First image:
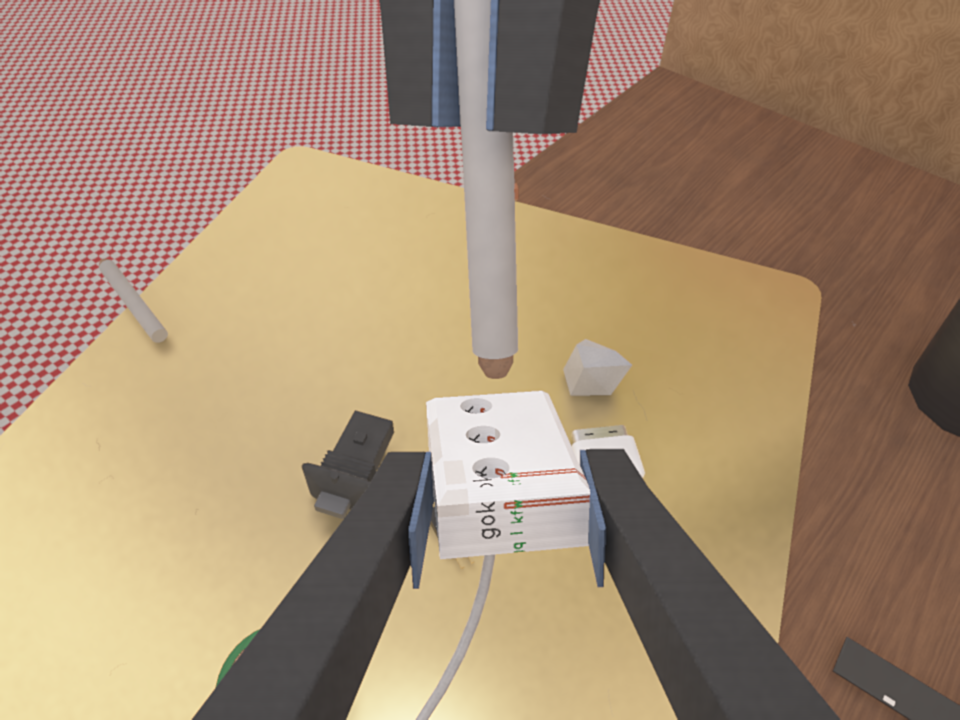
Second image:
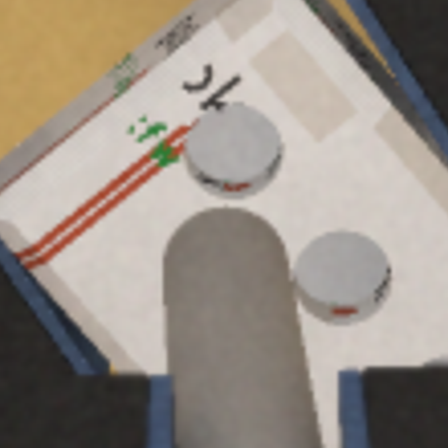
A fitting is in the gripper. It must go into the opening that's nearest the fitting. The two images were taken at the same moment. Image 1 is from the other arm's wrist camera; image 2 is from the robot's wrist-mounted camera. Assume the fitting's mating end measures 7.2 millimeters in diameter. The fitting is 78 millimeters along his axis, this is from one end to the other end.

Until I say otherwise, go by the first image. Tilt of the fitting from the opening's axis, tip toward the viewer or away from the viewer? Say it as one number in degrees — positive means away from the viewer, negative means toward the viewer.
-1
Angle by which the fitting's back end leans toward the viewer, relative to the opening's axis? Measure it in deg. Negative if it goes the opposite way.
-1
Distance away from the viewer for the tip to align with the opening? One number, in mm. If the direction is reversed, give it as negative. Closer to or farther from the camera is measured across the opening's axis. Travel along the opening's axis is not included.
-0.4
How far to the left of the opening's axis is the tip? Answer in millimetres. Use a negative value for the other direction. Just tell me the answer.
-1.3
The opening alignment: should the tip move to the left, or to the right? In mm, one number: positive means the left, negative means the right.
1.3
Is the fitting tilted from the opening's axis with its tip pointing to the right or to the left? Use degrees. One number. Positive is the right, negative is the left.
2
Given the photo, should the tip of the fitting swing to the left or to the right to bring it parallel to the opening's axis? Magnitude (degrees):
2° left
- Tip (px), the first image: (496, 374)
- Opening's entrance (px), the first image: (490, 467)
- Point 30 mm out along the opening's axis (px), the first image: (489, 340)
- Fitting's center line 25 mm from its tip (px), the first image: (491, 255)
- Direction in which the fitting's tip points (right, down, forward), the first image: [0.04, 0.91, 0.41]
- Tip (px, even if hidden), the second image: (222, 245)
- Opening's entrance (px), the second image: (233, 151)
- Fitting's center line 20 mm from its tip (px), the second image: (232, 332)
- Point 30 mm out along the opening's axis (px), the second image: (234, 263)
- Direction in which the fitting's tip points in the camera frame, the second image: [0.00, -0.19, 0.98]
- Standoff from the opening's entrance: 22.3 mm
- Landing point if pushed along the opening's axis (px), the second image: (222, 164)
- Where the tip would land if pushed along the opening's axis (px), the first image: (496, 466)
